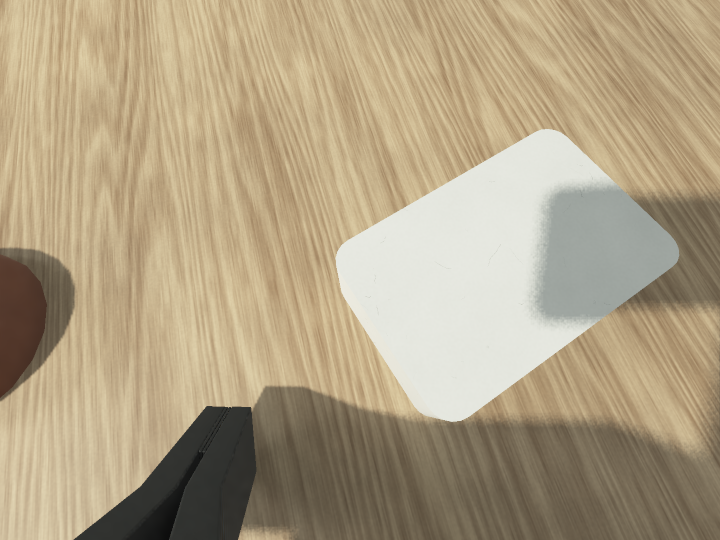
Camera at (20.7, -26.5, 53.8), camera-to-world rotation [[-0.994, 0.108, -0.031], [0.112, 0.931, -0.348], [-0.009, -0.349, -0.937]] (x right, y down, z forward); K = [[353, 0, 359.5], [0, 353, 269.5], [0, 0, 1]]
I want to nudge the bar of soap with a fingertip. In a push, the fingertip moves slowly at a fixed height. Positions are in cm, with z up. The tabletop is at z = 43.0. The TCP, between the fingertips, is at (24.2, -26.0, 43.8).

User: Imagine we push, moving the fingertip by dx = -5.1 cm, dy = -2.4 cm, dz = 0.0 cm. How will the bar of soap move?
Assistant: It slides along with almost no turn.

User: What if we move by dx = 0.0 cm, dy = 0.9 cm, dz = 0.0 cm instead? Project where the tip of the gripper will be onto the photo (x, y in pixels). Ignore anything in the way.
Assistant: (231, 478)

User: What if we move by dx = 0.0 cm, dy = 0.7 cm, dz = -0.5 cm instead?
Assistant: (237, 465)

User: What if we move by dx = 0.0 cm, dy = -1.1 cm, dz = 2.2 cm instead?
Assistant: (198, 395)

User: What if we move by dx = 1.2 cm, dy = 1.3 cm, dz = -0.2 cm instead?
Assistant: (187, 501)
